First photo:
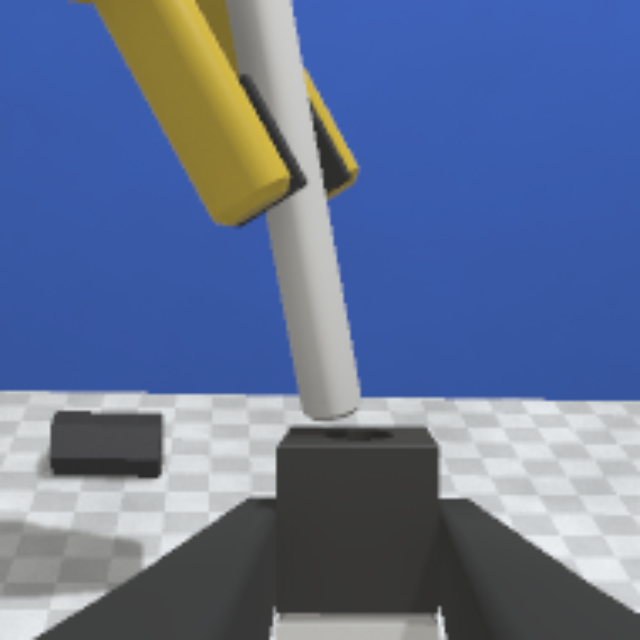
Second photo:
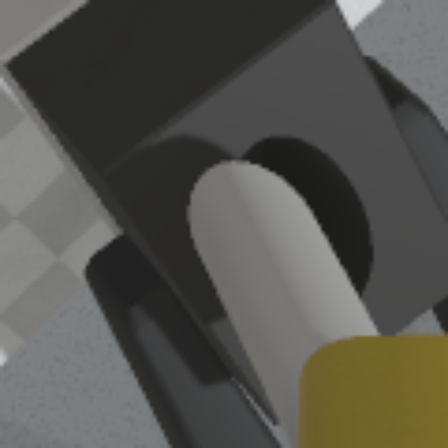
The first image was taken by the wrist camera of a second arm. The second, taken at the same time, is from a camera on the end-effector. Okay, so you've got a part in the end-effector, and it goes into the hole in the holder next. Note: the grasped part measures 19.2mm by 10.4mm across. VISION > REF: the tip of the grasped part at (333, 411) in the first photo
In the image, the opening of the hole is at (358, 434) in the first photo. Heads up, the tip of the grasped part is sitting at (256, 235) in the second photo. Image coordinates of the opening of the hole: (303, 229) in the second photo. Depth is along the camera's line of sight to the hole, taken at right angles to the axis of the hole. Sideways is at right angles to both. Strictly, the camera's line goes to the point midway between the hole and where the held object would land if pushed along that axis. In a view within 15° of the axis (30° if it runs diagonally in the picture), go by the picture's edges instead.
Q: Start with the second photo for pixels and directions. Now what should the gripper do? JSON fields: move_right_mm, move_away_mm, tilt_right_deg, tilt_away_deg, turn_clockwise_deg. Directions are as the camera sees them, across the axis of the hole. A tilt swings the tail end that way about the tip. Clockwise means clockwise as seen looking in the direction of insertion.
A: {"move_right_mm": 3.4, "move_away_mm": 5.9, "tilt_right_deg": 11, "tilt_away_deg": -4, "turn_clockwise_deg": 2}
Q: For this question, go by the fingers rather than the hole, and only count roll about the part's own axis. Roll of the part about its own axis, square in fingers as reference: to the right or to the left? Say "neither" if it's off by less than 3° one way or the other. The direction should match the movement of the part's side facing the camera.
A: left
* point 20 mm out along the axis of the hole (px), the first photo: (358, 315)
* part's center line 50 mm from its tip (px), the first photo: (279, 118)
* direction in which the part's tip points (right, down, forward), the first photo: [0.17, 0.97, 0.17]
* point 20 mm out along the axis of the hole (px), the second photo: (405, 329)
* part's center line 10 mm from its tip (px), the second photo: (293, 305)
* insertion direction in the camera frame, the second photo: [-0.45, -0.58, 0.68]
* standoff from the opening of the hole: 3.6 mm
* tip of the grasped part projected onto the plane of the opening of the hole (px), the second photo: (240, 218)
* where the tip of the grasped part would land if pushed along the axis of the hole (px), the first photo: (332, 431)
